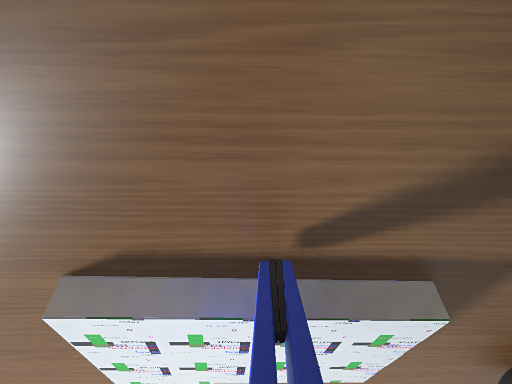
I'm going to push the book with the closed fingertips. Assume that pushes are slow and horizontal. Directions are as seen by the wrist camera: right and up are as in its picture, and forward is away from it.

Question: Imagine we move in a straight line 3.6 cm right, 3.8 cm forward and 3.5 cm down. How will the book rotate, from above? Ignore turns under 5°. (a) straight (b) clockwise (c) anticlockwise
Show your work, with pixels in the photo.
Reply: The push goes from (274, 266) to (334, 312).
In the photo, it goes mostly right.
The center of mass is at (247, 341).
The push's line passes above the center of mass.
Pushing right, above the center of mass, turns it clockwise.
Answer: b
